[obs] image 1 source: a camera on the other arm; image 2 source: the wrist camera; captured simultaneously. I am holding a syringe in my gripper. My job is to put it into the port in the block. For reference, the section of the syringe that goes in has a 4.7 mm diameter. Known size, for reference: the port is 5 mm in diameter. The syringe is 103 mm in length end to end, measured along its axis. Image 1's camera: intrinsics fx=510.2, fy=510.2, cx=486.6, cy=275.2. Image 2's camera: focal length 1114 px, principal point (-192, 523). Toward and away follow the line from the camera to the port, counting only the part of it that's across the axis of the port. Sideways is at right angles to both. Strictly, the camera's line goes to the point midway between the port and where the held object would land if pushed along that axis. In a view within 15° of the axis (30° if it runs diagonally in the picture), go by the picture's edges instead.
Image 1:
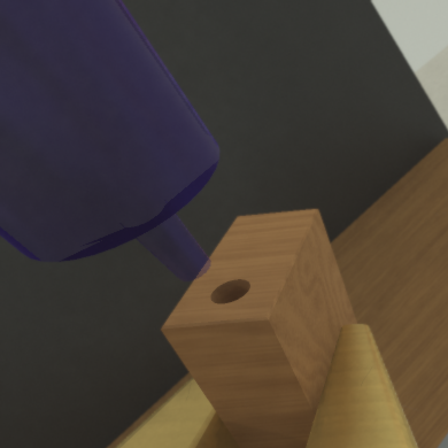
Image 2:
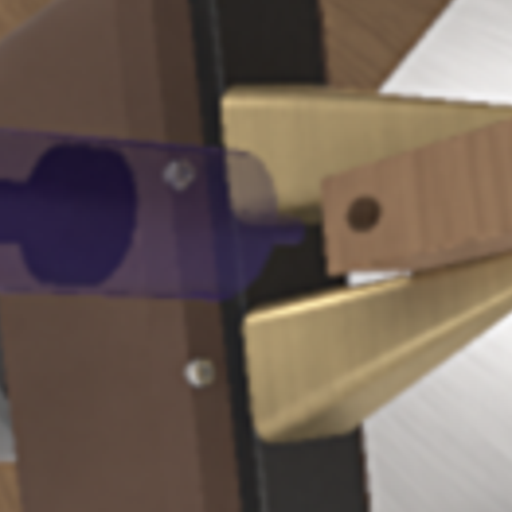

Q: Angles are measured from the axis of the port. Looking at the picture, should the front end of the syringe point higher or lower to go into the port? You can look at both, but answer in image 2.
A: higher
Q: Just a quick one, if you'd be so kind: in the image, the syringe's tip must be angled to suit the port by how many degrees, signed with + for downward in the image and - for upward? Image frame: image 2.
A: -2.5°
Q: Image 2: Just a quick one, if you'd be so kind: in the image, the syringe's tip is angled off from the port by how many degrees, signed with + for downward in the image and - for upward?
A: +2.5°
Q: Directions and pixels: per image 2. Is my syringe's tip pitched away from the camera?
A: No.
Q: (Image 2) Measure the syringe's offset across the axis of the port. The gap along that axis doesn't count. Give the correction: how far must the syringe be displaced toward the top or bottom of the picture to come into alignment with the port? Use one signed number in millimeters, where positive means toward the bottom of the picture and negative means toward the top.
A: -2.3 mm
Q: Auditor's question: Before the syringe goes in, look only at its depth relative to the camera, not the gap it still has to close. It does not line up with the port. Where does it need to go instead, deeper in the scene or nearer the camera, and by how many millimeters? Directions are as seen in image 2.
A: Nearer the camera, 4.9 mm
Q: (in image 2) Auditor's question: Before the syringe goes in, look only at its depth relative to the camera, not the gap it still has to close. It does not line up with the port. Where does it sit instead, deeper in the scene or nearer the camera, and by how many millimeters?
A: Deeper in the scene, 4.9 mm
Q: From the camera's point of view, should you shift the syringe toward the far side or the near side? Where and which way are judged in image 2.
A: The near side
